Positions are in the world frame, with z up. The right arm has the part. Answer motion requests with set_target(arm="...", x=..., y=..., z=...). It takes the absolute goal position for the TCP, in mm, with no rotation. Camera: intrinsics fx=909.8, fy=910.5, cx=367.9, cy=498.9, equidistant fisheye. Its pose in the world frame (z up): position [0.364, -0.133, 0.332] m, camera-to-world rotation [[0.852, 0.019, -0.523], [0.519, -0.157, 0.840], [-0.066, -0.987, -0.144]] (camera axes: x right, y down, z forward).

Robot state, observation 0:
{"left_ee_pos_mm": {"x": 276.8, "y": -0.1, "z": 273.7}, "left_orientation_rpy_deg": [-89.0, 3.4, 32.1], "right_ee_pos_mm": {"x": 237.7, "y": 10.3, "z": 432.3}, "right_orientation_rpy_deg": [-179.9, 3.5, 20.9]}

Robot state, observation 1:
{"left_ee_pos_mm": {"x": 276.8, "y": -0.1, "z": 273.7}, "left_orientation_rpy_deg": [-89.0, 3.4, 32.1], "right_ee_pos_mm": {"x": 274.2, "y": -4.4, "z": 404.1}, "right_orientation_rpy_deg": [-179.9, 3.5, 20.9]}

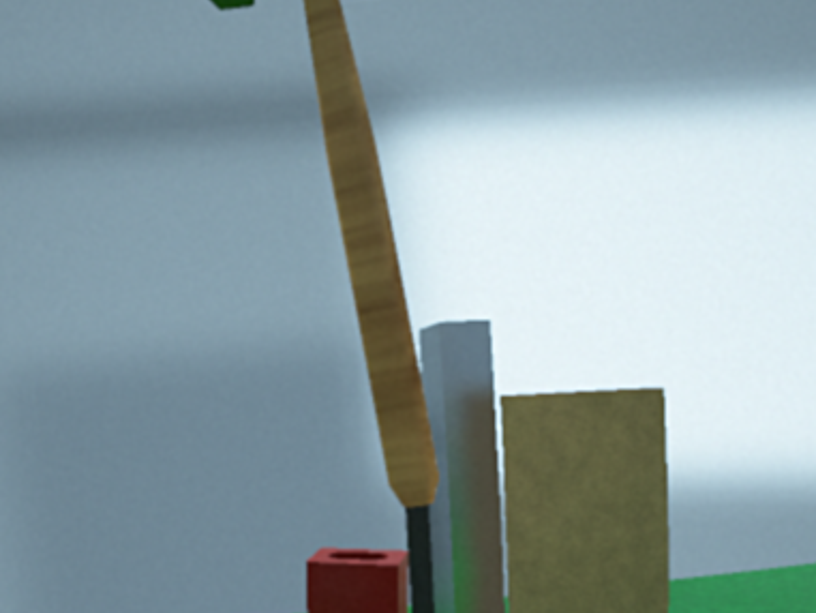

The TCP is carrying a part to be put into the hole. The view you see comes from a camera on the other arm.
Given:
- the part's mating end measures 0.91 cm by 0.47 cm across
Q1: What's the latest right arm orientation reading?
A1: [-179.9, 3.5, 20.9]
